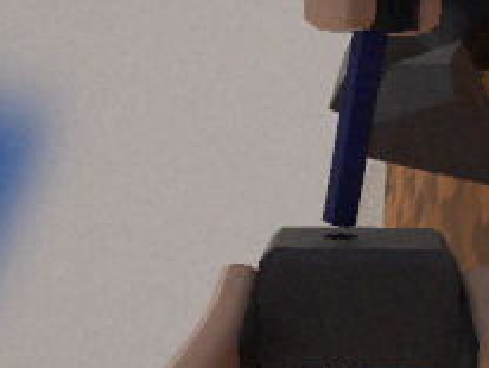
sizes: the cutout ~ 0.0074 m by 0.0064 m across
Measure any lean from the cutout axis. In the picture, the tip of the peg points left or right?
left
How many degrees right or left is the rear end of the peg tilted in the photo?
9° right.
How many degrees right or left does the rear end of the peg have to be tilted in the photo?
9° left.
